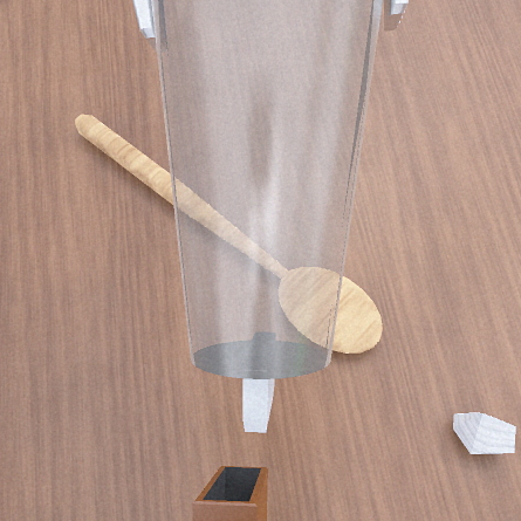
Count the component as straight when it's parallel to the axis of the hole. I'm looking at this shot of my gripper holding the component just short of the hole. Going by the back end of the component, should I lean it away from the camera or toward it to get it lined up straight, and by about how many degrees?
Away from the camera, 12°
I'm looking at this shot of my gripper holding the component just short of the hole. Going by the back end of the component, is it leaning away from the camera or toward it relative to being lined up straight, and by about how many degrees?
Toward the camera, 12°
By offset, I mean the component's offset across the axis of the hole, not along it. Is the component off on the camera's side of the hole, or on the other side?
the other side
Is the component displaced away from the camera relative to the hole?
Yes
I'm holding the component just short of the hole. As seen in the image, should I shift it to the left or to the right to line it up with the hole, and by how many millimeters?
To the left, 5 mm
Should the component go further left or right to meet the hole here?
left
